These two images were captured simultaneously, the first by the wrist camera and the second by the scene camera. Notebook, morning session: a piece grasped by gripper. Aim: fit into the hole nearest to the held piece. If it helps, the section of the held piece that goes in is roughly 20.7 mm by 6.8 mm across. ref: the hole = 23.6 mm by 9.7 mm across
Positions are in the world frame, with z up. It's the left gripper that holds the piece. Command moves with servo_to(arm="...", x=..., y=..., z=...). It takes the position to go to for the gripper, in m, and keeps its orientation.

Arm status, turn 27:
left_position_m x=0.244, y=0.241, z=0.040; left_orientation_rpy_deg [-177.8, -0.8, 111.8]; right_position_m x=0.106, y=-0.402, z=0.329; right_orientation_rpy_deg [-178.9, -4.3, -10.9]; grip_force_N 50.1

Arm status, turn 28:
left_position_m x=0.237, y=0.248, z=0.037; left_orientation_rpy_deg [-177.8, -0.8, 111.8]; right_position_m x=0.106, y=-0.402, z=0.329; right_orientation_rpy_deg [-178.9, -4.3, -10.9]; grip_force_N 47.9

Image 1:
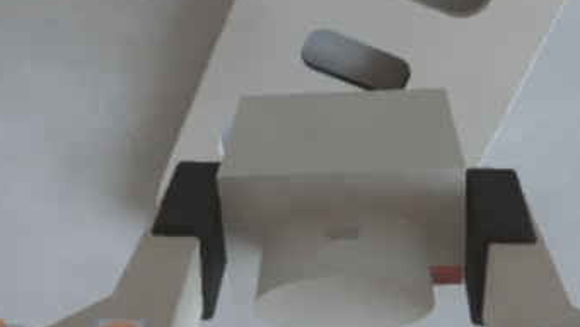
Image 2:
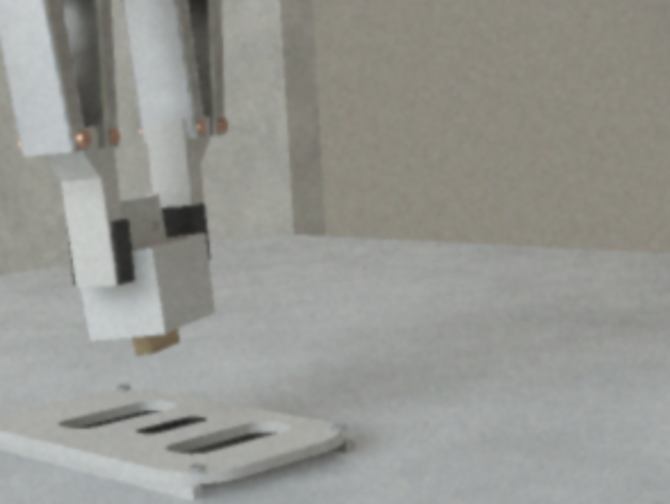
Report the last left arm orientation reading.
[-177.8, -0.8, 111.8]

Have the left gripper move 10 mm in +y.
servo_to(arm="left", x=0.237, y=0.258, z=0.037)

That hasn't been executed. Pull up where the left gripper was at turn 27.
x=0.244, y=0.241, z=0.040

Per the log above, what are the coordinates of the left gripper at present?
x=0.237, y=0.248, z=0.037
